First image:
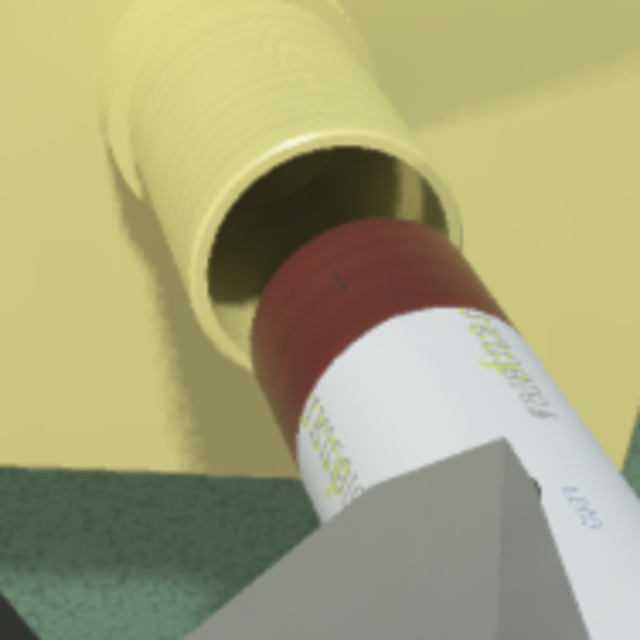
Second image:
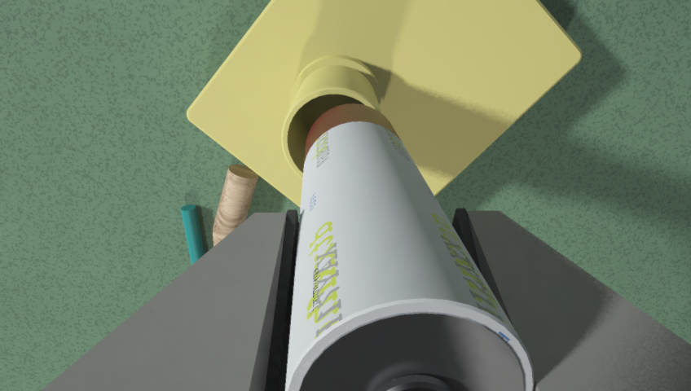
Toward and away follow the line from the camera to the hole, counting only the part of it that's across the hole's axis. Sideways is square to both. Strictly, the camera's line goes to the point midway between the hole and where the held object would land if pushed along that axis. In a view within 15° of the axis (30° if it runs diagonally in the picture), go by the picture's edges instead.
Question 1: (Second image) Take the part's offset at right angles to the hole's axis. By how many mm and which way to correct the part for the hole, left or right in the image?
4 mm left

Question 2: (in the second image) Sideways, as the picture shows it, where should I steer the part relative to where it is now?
Further left

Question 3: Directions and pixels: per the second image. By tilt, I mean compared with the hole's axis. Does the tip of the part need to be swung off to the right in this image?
Yes.
